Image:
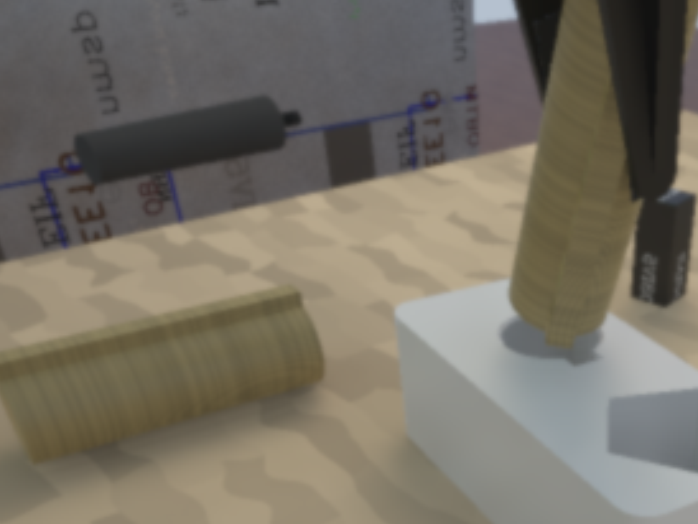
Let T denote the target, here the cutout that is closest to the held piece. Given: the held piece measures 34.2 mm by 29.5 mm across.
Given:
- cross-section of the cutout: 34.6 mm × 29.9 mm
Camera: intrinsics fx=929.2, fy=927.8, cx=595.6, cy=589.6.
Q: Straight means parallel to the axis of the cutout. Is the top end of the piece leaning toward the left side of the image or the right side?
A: Right side

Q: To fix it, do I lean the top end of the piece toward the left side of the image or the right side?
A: Left side

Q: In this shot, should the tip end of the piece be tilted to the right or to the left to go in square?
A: It should be tilted to the right.

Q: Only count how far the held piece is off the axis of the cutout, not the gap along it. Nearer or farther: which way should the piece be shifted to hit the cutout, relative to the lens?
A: Farther

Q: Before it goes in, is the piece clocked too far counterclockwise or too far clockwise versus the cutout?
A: clockwise

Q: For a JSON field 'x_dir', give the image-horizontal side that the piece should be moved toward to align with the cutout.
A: left

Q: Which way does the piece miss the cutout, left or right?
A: right

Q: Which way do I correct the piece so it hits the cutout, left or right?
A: left

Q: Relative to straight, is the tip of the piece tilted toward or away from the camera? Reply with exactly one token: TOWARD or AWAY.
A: AWAY

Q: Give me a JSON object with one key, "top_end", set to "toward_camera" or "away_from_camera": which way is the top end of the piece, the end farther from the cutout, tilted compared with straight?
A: {"top_end": "toward_camera"}

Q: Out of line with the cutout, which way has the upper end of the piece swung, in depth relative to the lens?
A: Toward the lens
